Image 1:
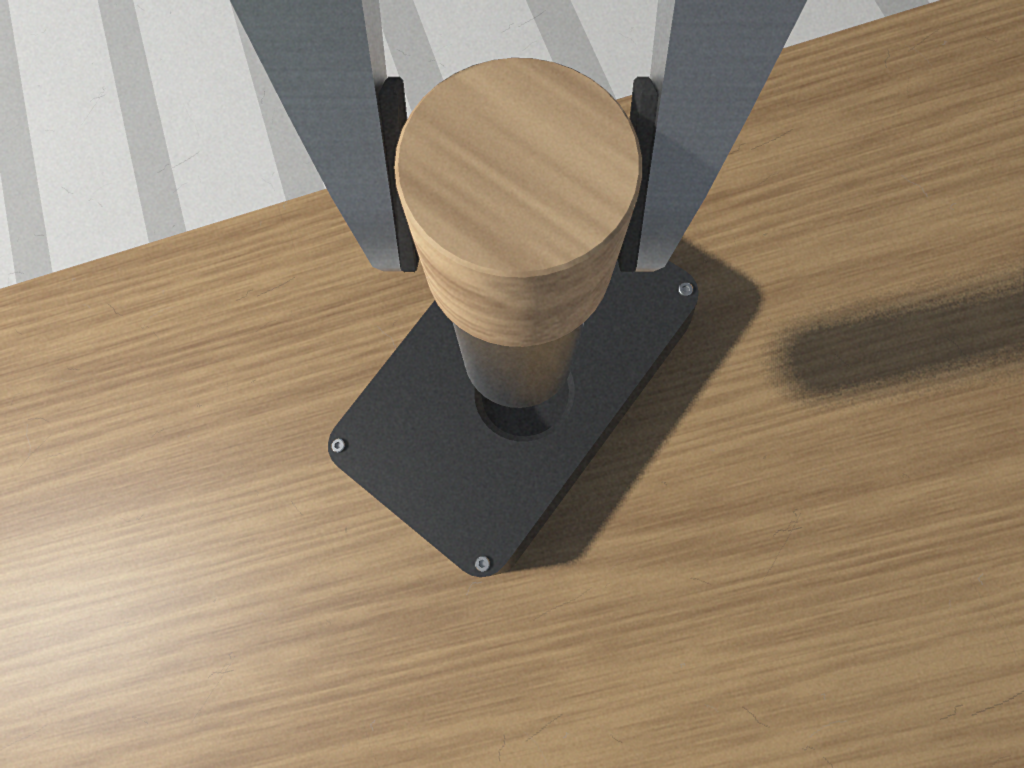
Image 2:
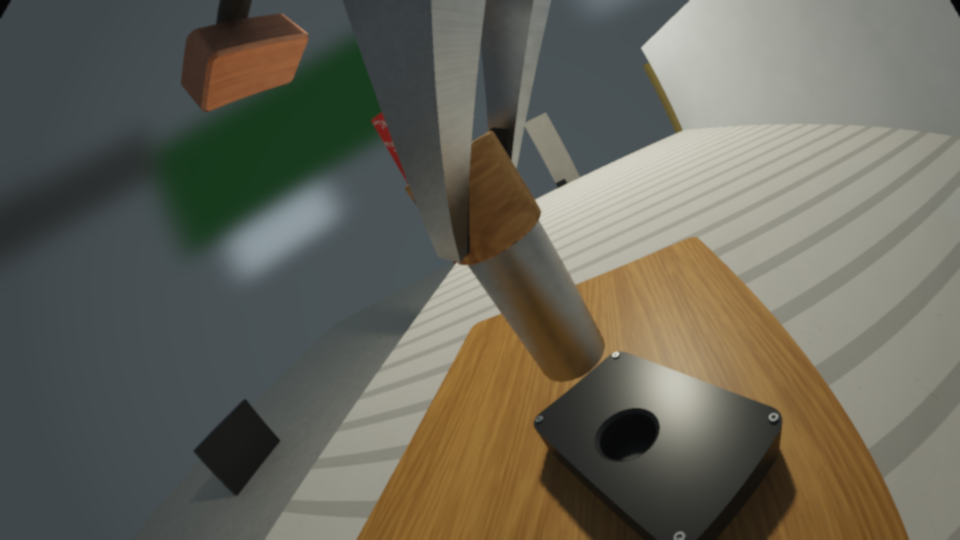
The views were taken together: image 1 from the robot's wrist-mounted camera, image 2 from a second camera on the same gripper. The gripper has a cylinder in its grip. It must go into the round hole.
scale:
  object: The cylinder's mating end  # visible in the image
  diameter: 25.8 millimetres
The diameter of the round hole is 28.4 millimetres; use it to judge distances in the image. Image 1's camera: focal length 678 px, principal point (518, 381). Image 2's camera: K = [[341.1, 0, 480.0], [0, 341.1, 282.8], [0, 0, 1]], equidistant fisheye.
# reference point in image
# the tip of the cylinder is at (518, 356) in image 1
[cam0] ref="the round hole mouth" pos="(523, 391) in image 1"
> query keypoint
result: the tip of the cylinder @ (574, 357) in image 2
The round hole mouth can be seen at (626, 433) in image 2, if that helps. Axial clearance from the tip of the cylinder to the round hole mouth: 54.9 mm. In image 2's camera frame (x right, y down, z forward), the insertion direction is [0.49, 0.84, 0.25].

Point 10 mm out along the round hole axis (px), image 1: (519, 384)
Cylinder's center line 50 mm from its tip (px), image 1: (518, 271)
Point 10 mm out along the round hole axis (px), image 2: (621, 420)
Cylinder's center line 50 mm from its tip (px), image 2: (507, 249)
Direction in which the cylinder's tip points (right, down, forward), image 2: [0.54, 0.76, 0.36]
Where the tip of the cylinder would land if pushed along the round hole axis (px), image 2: (615, 444)
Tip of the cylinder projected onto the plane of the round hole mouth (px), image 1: (543, 403)

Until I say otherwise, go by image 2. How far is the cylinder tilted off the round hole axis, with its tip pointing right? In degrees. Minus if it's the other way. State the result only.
3

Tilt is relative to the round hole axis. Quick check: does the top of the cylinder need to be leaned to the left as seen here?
No.

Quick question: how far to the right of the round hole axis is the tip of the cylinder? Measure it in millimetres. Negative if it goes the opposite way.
-6.7

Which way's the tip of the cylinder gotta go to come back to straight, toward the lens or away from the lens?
Toward

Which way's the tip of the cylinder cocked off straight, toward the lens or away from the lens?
Away

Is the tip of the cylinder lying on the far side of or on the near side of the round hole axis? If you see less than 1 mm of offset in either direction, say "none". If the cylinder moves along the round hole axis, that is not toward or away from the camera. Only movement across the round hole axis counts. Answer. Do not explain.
Near side

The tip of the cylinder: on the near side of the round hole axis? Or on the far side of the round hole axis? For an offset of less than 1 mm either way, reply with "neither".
Near side

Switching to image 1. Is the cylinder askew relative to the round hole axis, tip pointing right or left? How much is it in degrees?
Left, 8°

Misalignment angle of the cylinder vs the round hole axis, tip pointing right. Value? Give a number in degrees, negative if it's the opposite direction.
-8
